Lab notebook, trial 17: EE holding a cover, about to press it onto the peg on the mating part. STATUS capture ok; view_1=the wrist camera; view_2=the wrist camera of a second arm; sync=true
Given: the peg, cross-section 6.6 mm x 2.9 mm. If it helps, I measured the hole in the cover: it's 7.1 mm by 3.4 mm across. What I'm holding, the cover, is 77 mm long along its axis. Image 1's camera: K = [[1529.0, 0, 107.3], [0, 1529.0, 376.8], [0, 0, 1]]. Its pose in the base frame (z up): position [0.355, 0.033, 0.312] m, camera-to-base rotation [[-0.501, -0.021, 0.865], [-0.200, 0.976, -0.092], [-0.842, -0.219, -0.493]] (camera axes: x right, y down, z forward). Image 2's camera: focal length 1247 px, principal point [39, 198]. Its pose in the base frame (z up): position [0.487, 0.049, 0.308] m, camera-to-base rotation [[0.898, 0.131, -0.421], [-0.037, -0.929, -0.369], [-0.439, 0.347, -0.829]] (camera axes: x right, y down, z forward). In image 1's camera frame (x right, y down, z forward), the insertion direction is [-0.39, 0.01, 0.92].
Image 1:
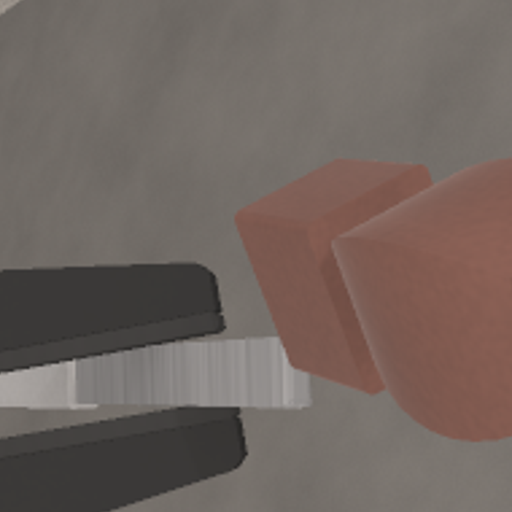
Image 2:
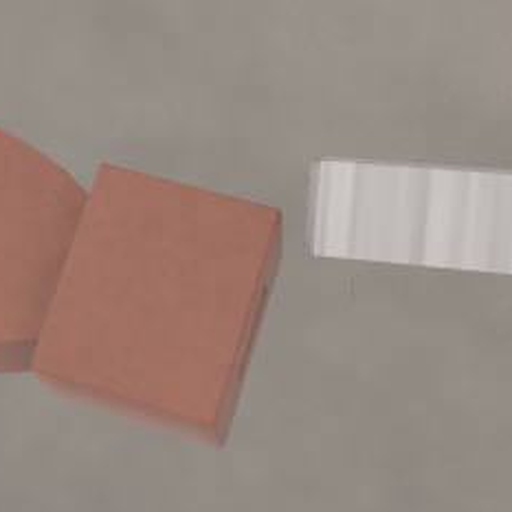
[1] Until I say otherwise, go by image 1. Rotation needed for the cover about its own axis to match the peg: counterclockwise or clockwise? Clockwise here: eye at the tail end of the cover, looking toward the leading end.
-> Clockwise

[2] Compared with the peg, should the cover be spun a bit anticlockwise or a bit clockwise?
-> clockwise

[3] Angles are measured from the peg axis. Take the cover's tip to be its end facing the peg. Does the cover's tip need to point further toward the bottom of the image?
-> Yes

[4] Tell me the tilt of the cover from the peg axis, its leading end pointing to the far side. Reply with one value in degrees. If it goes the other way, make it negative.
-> 1

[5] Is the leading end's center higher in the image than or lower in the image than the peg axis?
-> Higher

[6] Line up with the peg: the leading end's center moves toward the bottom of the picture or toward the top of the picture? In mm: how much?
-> 9.6 mm down
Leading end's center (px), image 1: [317, 264]
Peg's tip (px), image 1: [300, 371]
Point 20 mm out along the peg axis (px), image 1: [426, 369]
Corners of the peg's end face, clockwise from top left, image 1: [288, 338], [310, 338], [312, 404], [289, 405]
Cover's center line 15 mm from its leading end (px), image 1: [410, 283]
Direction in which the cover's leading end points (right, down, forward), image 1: [-0.37, -0.17, 0.91]
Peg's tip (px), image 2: [308, 204]
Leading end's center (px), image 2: [252, 333]
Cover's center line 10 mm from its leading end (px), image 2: [118, 294]
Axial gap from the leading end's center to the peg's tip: 3.3 mm
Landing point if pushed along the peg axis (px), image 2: [299, 339]
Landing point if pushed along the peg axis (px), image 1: [298, 266]
